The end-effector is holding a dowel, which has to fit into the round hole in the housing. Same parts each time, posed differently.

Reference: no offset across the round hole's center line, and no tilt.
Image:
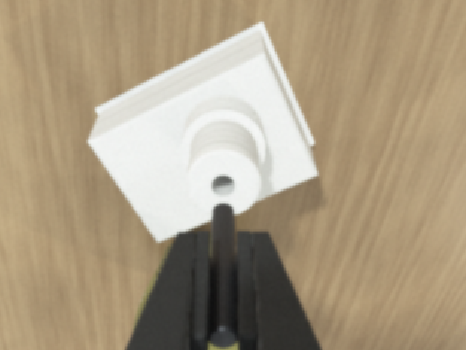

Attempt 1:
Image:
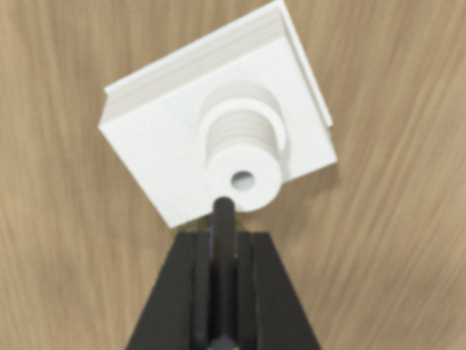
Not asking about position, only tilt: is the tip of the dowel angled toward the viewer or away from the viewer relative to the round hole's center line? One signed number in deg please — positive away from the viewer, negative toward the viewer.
0
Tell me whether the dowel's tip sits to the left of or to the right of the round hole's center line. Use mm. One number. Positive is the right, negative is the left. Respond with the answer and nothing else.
-4.0
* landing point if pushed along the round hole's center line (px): (223, 184)

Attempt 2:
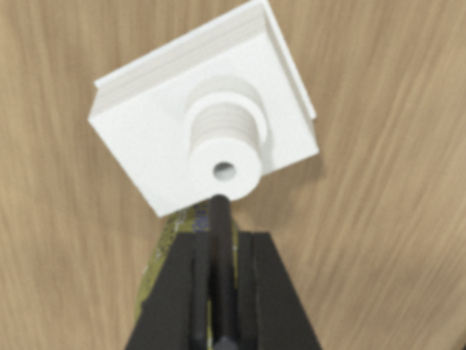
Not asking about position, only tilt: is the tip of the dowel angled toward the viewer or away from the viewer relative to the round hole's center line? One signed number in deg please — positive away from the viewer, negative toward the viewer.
-1
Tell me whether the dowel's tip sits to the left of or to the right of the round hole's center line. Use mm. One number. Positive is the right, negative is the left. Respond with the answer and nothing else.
-1.1
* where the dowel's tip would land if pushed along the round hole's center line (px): (219, 165)

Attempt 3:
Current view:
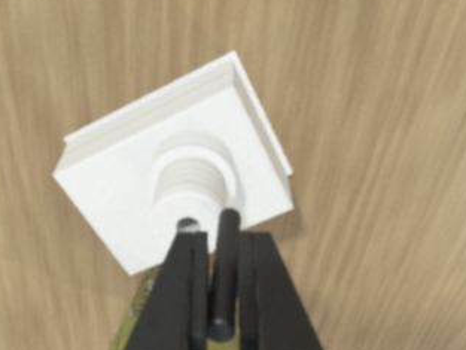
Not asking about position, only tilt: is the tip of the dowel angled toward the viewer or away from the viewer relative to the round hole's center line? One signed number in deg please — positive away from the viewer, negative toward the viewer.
4
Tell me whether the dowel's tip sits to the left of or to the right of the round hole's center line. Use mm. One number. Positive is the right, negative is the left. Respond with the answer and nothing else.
8.4
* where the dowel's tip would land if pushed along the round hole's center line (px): (229, 216)

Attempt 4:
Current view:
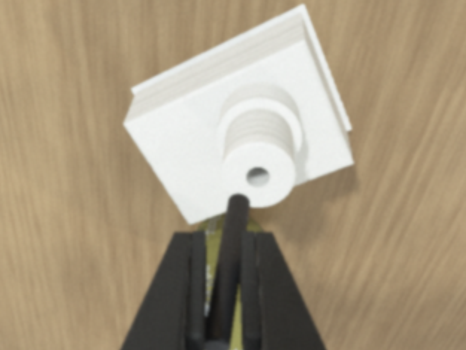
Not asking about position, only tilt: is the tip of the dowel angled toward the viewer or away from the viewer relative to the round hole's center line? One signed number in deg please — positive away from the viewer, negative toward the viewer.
-4
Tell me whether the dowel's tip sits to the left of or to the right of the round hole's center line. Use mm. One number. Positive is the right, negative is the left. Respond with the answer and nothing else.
-3.6
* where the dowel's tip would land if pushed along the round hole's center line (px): (241, 170)

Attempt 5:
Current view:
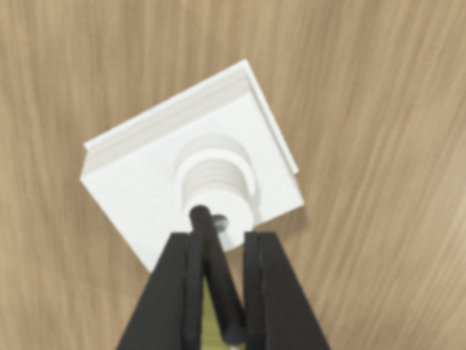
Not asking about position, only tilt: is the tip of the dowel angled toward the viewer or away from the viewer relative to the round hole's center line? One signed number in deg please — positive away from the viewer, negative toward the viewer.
0
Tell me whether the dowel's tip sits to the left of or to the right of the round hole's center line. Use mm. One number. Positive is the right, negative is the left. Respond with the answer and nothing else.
-3.7
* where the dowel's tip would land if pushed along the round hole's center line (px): (198, 190)

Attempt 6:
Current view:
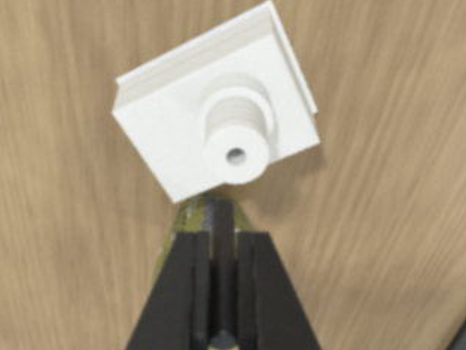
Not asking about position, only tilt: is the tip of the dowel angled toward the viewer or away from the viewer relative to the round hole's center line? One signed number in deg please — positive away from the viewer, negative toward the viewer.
3
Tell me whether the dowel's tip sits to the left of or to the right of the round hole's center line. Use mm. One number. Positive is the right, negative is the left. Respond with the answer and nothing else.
-3.1
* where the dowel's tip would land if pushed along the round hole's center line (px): (223, 133)

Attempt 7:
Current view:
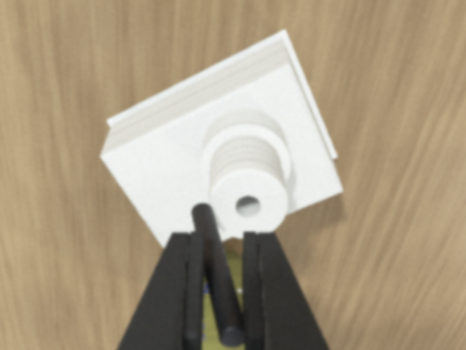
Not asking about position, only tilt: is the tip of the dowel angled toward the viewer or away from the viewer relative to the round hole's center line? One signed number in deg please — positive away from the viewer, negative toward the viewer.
-1
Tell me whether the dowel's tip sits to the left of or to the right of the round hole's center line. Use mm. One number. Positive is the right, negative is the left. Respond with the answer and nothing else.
-9.2
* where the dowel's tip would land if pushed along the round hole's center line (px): (201, 209)
